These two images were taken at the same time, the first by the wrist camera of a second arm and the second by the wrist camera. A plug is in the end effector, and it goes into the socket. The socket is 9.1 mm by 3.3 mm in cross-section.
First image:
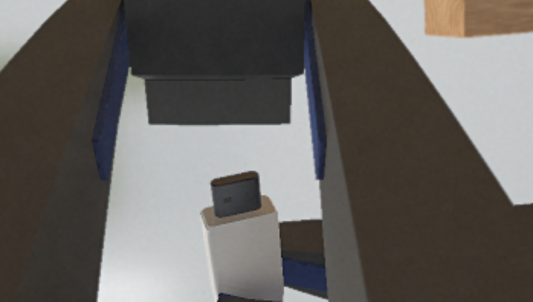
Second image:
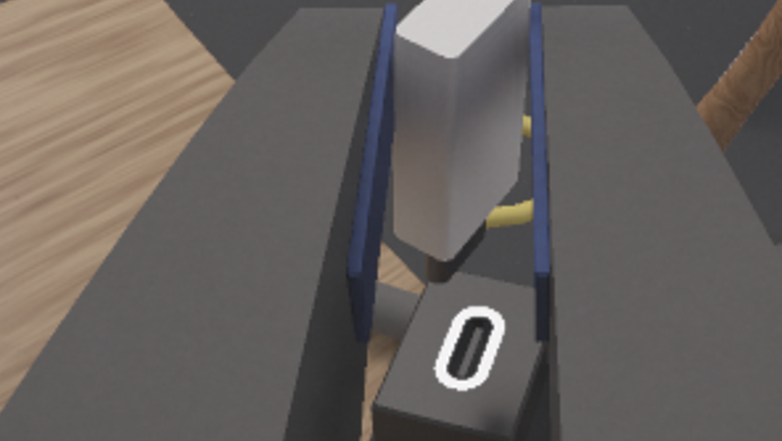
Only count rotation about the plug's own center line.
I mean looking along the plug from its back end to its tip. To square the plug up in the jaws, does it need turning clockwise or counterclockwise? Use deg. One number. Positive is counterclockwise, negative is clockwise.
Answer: 31.4
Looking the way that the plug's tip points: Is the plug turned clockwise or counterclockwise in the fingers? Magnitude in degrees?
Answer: Clockwise, 31.4°
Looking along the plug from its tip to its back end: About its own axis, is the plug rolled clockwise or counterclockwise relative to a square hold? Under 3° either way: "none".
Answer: Counterclockwise
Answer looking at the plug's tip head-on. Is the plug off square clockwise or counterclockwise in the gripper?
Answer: Counterclockwise
